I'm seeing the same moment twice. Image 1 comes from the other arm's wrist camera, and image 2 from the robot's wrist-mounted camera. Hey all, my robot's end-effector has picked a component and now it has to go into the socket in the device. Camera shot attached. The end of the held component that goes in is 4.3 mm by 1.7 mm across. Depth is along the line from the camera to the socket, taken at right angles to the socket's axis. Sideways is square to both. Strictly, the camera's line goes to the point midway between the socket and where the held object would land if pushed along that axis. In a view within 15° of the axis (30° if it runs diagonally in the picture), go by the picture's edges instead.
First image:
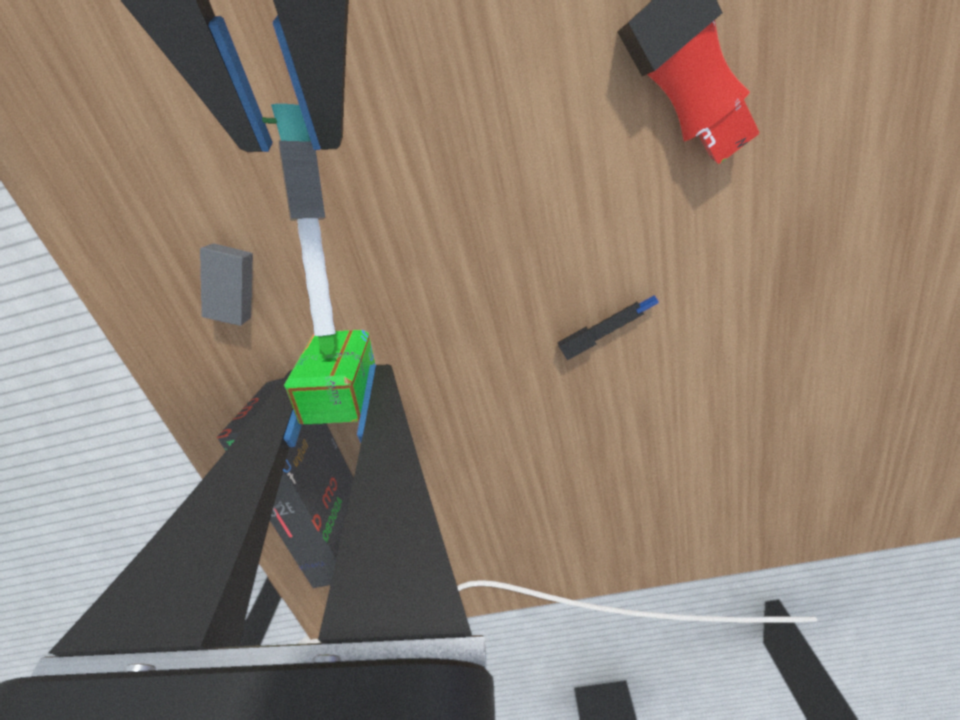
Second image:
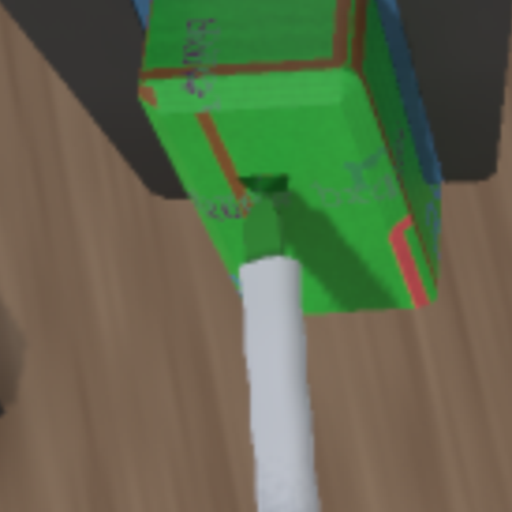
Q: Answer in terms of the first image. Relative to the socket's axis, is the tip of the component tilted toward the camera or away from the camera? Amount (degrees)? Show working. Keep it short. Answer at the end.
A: If it were straight, the component would be seen about 60° from end-on
It's seen about 80° from end-on
Its tail end leans 80 - 60 = 20° away from the camera, so its tip points toward the camera
=> Toward, 20°

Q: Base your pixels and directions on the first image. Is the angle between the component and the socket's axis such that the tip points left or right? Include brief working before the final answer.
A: Tip at [328, 354]
50 mm back along its center line: [301, 177]
If it were straight, that would be at [277, 178]
The difference has a component of 24.7 px right
At about 4.1 px/mm, that's 24.7 / 4.1 = 6.0 mm
Its tail end leans asin(6.0 / 50) = 7° that way, so its tip points left
=> Left

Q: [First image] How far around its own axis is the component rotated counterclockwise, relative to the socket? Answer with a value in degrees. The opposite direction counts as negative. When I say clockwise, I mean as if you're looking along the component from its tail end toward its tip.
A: 25

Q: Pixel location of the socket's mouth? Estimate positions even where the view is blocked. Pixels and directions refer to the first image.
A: [329, 359]

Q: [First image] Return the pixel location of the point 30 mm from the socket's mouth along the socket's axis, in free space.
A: [303, 266]

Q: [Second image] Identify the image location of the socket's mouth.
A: [266, 184]

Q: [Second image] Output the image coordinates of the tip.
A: [264, 201]

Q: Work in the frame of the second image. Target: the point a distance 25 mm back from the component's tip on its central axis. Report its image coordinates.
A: [285, 471]

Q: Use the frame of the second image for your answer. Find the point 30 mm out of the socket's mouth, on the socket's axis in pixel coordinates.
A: [240, 453]

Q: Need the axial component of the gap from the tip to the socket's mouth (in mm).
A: 2.1 mm

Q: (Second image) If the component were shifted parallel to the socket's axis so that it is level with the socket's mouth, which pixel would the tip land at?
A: [266, 184]

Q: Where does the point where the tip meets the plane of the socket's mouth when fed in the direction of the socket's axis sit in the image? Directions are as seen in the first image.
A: [329, 359]

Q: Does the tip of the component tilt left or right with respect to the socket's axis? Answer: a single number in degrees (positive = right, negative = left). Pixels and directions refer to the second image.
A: -9
